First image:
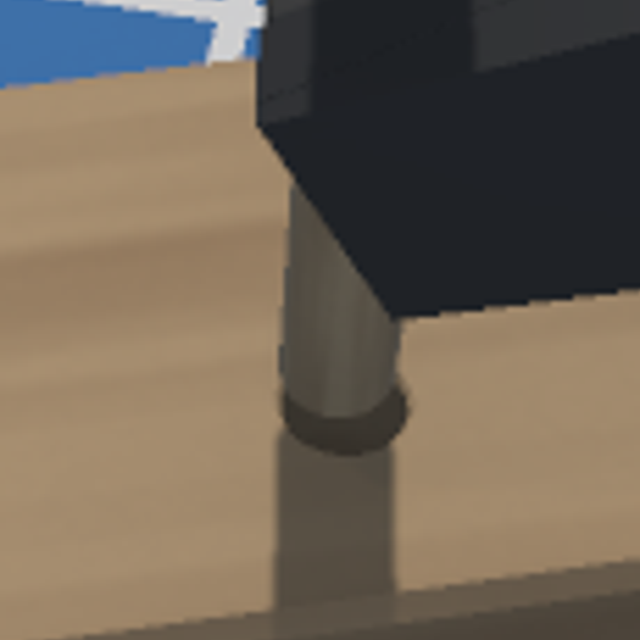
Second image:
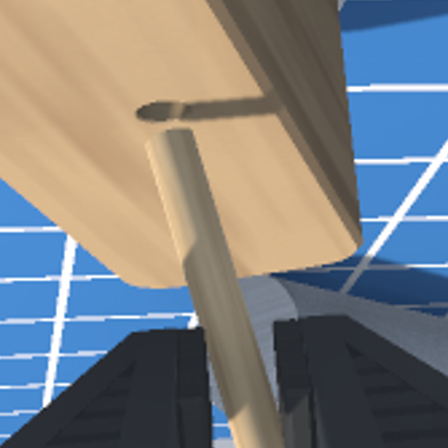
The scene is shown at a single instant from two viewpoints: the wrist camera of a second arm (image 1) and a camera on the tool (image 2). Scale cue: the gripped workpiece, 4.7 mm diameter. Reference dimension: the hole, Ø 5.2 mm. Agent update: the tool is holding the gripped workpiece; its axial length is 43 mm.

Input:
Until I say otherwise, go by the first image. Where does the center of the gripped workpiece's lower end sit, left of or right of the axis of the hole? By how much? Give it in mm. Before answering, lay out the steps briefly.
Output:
Tip at (337, 366), hole at (344, 403)
Gap along the axis ≈ 2.5 mm
Pushed straight in, it lands at (333, 408)
Its miss has a component of 10.8 px left
Scale that way ≈ 24.84 px/mm
Offset = 10.8 / 24.84 = 0.4 mm
=> 0.4 mm left
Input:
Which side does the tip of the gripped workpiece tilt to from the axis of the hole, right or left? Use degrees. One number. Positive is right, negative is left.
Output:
0
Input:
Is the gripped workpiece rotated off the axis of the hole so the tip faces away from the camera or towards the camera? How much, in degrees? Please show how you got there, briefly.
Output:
If it were straight, the gripped workpiece would be seen about 42° from end-on
It's seen about 30° from end-on
Its back end leans 42 - 30 = 12° towards the camera, so its tip points away from the camera
=> 12° away
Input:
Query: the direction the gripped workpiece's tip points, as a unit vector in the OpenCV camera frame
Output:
[0.03, 0.43, 0.90]
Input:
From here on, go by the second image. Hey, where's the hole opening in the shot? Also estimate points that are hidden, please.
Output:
(164, 112)
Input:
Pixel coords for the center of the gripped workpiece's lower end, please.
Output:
(169, 138)
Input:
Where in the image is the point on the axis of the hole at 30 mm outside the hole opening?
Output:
(187, 421)
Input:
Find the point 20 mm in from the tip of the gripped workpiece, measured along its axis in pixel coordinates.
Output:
(228, 334)
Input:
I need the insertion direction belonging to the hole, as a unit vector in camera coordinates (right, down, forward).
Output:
[-0.09, -0.96, 0.26]
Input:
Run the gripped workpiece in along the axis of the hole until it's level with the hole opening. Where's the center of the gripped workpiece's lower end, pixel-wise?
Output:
(167, 114)
